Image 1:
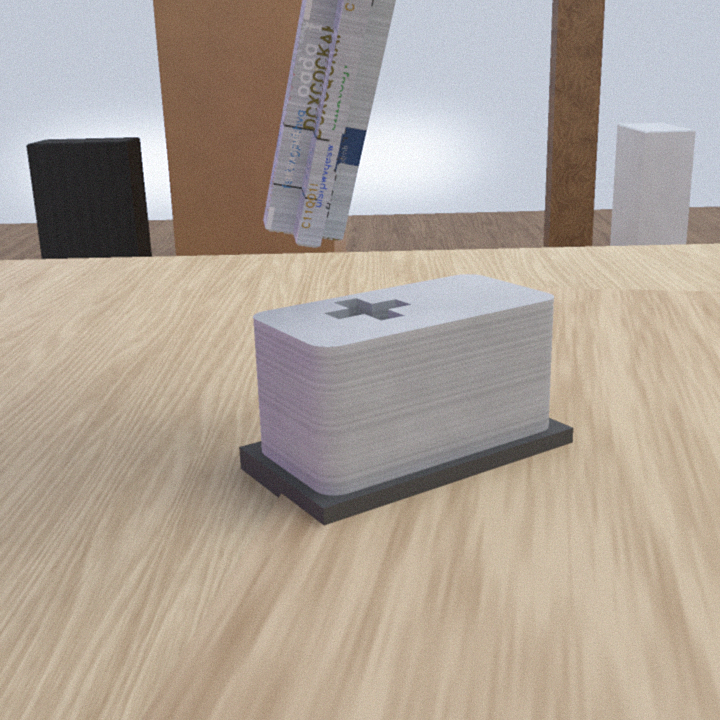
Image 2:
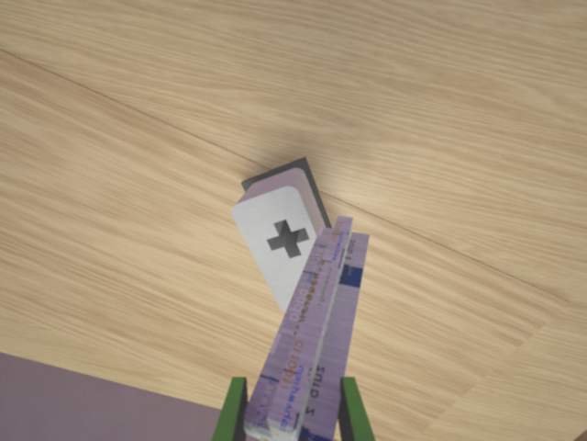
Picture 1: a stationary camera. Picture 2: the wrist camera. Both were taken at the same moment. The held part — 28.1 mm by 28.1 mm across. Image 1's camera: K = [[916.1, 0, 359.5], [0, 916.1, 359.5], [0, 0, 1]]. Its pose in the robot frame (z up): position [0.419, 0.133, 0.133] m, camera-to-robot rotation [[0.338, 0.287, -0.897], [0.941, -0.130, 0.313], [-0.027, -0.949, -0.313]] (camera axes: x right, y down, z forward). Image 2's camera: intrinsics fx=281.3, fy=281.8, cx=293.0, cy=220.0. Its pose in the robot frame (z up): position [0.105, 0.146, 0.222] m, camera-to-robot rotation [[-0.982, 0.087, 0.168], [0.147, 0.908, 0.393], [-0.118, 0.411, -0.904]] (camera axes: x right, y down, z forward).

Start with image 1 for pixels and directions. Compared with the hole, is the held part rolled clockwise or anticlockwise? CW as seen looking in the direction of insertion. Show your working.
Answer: Across its leading end, its midline runs from (267, 227) to (337, 237)
Matched to the hole, that would run from (271, 233) to (332, 232)
So it's rolled about 22° clockwise
Final answer: Clockwise
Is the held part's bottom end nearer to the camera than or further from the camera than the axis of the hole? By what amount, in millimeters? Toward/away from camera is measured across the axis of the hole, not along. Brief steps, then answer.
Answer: Image 1: leading end at (302, 232), hole at (368, 308)
Image 2: leading end at (344, 235), hole at (287, 239)
Let g be the gap along the axis, d the offset away from image 1's camera, and s the offset to the right in image 1
s ≈ -21.7 mm
In image 1 it looks 27.9 mm out along the axis: 0.97 g + 0.26 d + 0.01 s = 27.9
In image 2 it looks 31.2 mm across the axis (right is positive): 1.0 d + 0.09 s = 31.2
Solving: g = 20.1 mm, d = 33.2 mm
Final answer: Further, 33.2 mm
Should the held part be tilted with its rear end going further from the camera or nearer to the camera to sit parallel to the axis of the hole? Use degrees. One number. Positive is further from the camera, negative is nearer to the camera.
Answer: 10
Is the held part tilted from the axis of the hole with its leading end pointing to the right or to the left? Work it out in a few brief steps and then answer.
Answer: Leading end at (302, 232)
50 mm back along its center line: (330, 94)
If it were straight, that would be at (295, 87)
The difference has a component of 34.6 px to the right
At about 2.96 px/mm, that's 34.6 / 2.96 = 11.7 mm
Its rear end leans asin(11.7 / 50) = 14° that way, so its leading end points to the left
Final answer: Left
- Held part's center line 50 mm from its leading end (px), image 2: (324, 302)
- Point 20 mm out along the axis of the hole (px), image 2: (283, 254)
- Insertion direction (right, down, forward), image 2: [0.12, -0.41, 0.90]
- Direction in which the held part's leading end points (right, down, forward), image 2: [0.32, -0.57, 0.76]
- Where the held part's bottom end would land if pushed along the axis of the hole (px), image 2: (343, 220)
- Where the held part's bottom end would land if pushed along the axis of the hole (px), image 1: (305, 287)
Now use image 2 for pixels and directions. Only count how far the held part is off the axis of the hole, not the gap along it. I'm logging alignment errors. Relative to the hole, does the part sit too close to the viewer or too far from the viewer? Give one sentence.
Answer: It sits too close to the viewer.
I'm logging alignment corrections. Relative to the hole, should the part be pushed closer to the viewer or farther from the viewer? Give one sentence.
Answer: It should be pushed farther from the viewer.
